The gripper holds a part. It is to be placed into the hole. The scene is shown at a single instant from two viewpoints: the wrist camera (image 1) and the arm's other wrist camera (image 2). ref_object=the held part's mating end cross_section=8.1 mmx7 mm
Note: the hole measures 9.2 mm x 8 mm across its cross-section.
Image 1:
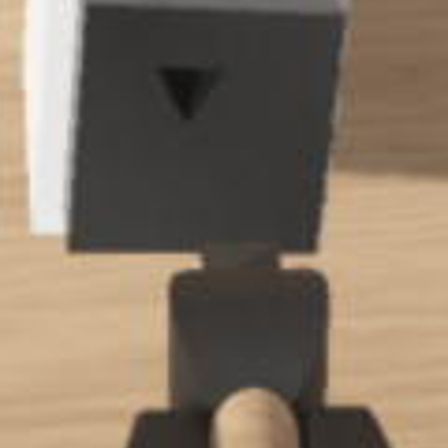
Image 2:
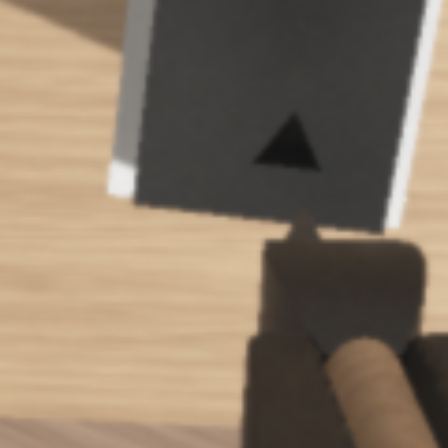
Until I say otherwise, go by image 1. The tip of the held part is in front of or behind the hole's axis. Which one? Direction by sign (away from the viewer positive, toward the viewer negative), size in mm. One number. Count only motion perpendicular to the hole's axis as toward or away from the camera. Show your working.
Image 1: tip at (239, 262), hole at (189, 87)
Image 2: tip at (301, 246), hole at (289, 148)
Let g be the gap along the axis, d the offset away from image 1's camera, and s the offset to the right in image 1
s ≈ -0.7 mm
In image 1 it looks 18.7 mm out along the axis: 0.38 g + 0.92 d = 18.7
In image 2 it looks 10.3 mm out along the axis: 0.32 g - 0.94 d + 0.13 s = 10.3
Solving: g = 41.6 mm, d = 3.1 mm
Final answer: 3.1
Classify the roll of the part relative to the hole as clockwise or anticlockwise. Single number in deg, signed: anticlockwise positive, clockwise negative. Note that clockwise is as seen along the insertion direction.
5
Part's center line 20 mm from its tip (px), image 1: (247, 365)
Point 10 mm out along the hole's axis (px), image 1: (199, 117)
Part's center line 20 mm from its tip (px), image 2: (334, 330)
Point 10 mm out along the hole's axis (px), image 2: (291, 173)
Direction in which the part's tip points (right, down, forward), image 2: [0.00, -0.40, 0.92]
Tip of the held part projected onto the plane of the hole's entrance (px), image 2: (289, 125)
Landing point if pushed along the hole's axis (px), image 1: (190, 110)
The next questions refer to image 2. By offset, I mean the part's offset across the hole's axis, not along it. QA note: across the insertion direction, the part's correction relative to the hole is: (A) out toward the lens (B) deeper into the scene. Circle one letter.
B
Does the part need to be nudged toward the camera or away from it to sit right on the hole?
Away from it
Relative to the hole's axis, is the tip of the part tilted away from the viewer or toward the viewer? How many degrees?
Toward, 1°
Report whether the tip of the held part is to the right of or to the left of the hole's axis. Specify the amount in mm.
Right, 0.3 mm
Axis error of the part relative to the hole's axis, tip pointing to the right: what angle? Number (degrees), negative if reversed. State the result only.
-6
